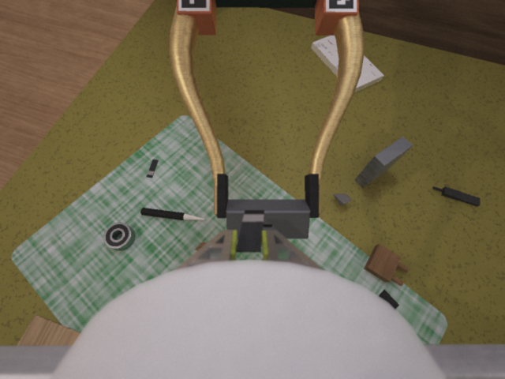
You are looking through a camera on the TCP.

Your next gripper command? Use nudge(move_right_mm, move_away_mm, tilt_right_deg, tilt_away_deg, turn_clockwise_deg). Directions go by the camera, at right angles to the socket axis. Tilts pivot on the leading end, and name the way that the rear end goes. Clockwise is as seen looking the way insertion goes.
nudge(3.4, 12.5, 6, -3, 3)
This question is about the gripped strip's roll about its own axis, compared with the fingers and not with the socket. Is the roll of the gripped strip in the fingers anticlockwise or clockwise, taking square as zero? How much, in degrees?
anticlockwise, 3 deg
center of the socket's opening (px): (263, 226)
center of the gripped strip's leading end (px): (254, 211)
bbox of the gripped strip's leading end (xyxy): [244, 210, 264, 212]
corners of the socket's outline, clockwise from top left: (253, 225), (272, 224), (272, 227), (253, 227)
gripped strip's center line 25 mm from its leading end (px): (249, 243)
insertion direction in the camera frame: [-0.01, -0.33, 0.94]
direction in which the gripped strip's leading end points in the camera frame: [0.08, -0.38, 0.92]
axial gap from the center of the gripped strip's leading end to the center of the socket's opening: 9.1 mm
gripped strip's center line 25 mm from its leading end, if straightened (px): (255, 240)
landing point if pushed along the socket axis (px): (254, 203)
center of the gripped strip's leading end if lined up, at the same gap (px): (264, 235)
